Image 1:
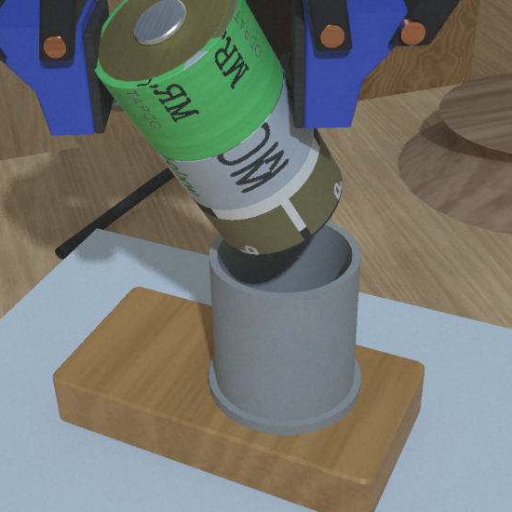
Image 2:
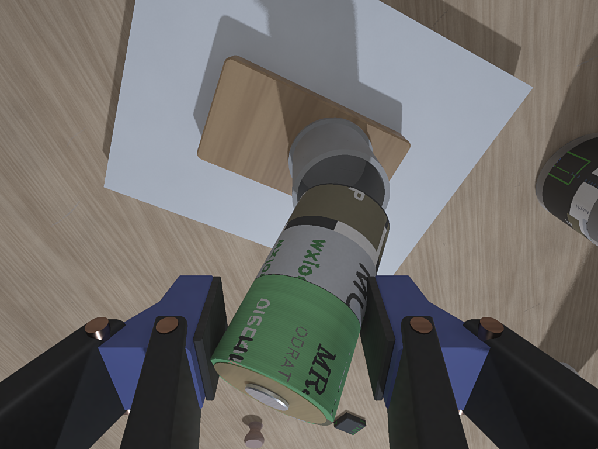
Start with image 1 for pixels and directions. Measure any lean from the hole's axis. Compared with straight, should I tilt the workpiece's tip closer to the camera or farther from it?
Closer to the camera.

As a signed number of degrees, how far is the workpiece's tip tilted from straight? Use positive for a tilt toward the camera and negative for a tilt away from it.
-20°

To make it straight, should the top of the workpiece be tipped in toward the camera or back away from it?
It should be tipped 20 degrees back away from the camera.

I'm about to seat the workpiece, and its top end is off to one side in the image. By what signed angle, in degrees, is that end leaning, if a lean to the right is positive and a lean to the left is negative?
-22°

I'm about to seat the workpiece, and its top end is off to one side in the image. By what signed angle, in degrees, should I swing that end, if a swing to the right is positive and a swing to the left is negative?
22°

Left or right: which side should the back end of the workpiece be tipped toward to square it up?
Right

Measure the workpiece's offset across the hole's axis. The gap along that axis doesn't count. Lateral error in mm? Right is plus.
-1.4 mm

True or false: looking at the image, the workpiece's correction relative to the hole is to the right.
True

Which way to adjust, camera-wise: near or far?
Far.
